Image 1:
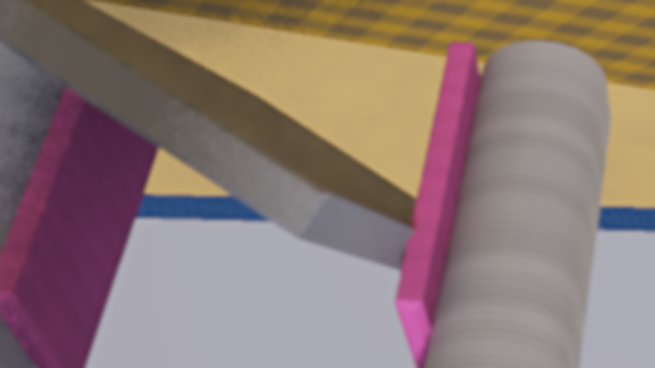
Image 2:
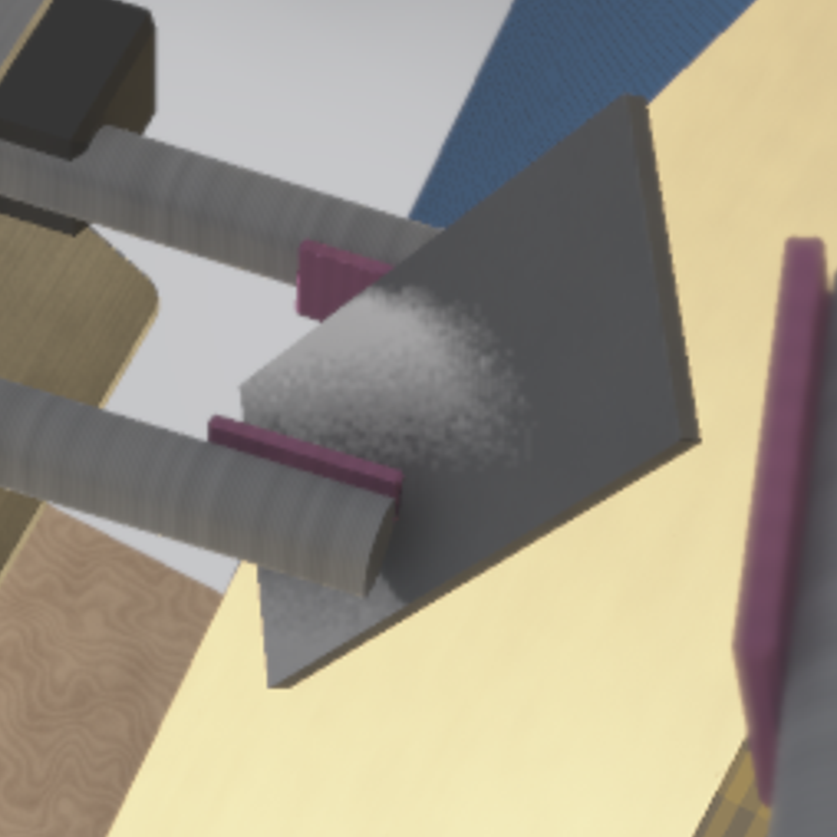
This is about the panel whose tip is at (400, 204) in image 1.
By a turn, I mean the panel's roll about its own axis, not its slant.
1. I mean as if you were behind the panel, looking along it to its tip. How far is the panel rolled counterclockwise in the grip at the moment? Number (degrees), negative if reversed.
-31
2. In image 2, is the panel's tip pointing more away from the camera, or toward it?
Toward
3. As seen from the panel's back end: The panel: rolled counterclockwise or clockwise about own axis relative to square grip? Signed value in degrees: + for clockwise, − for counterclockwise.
31
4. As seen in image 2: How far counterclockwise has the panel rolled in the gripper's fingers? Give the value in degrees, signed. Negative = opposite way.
31
